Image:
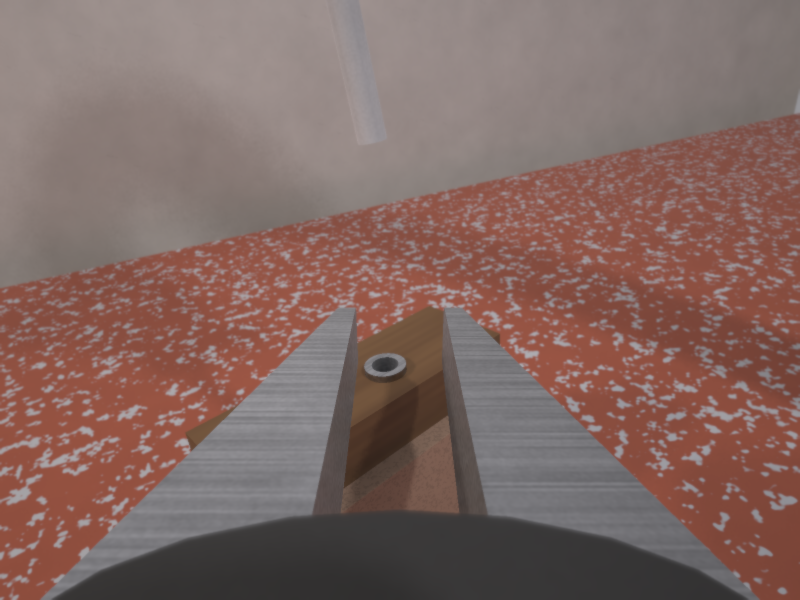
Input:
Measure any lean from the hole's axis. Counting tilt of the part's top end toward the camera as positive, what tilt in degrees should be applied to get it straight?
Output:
2°

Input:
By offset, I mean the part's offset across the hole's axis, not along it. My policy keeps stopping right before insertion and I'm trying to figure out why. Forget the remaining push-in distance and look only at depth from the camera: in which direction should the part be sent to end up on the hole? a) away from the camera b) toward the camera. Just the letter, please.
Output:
a

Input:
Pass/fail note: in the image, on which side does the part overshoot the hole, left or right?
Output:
Right

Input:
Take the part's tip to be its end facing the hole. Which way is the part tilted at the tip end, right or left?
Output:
Right

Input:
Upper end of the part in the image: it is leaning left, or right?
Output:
left

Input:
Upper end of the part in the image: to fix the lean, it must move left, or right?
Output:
right
